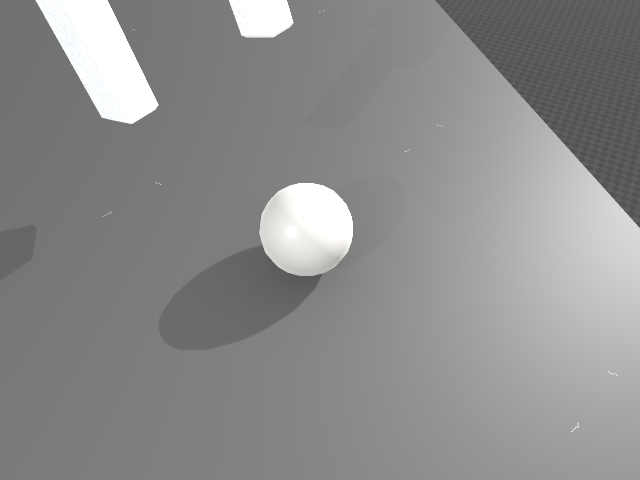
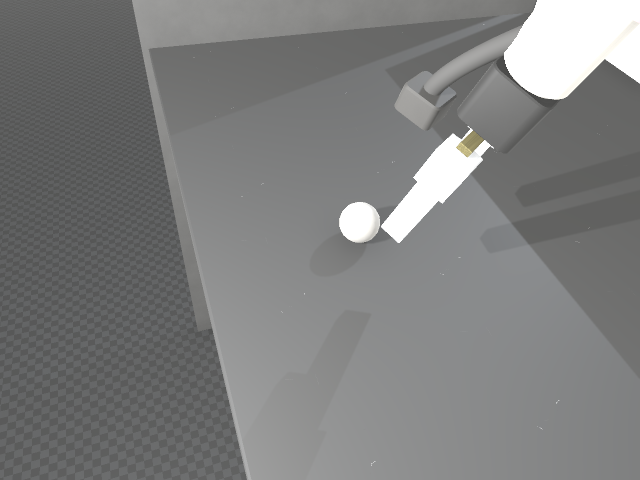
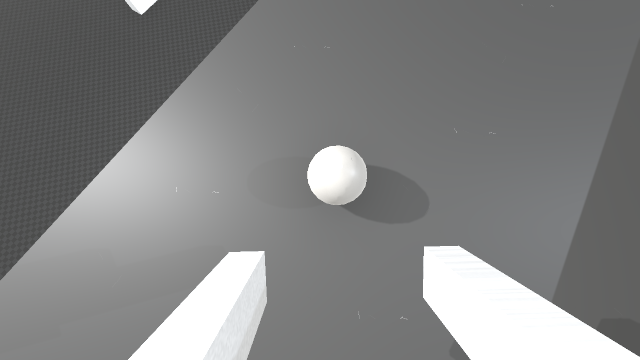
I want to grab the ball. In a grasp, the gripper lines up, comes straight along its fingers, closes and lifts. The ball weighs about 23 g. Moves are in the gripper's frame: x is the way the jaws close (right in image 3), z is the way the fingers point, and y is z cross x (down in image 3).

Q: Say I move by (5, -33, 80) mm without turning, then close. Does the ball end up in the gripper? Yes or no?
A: Yes

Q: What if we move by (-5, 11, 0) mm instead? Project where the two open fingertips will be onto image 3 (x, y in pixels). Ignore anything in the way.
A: (255, 301) and (408, 297)

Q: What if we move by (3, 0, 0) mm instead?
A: (275, 274) and (430, 270)
